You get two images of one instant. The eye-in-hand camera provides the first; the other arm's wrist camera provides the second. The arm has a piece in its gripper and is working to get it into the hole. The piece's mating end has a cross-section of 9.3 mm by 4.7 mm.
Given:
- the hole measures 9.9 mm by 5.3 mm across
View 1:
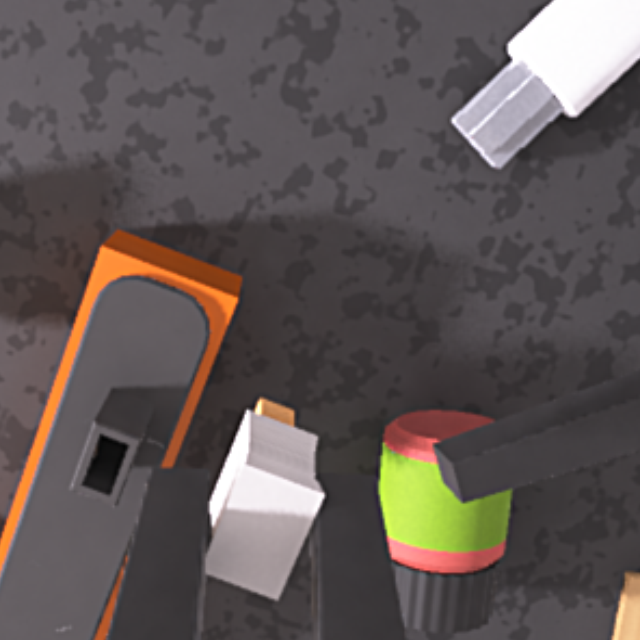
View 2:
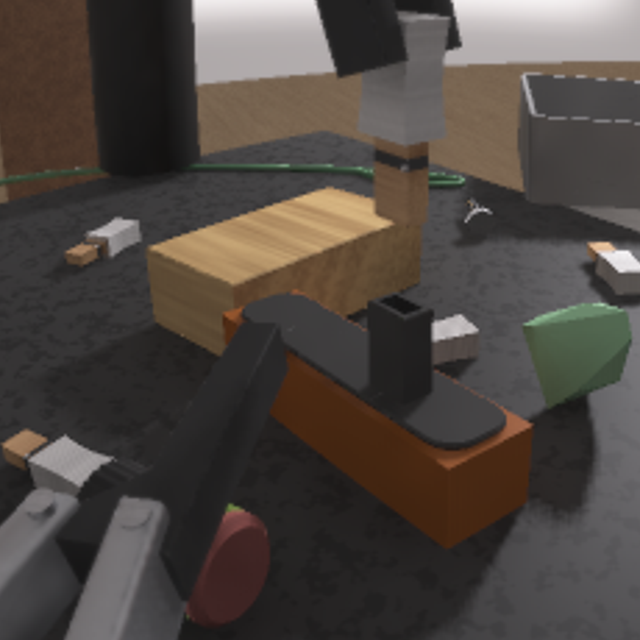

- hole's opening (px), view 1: (105, 465)
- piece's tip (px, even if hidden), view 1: (264, 433)
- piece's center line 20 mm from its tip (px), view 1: (262, 482)
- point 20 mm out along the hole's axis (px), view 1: (86, 507)
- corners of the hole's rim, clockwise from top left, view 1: (100, 433), (129, 444), (110, 496), (81, 485)
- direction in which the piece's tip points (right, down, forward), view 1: [0.10, -0.33, 0.94]
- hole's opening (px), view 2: (400, 304)
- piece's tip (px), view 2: (400, 218)
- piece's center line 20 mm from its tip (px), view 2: (401, 109)
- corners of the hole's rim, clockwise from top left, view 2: (377, 300), (395, 294), (423, 308), (404, 314)
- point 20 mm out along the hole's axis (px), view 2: (400, 221)
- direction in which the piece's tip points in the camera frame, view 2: [-0.05, 0.89, 0.46]
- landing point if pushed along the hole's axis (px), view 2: (400, 372)
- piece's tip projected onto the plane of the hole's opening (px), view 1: (267, 376)
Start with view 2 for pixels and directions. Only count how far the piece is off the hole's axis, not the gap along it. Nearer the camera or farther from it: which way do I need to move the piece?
Farther from it.
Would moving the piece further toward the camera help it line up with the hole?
No
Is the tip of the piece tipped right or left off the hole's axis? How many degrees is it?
0 degrees
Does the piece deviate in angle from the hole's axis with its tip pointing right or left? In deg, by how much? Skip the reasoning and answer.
0 degrees
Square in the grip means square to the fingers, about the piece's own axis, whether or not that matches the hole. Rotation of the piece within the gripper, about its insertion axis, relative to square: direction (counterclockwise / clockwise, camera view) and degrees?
clockwise, 20°
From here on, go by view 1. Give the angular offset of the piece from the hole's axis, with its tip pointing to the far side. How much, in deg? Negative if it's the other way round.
0
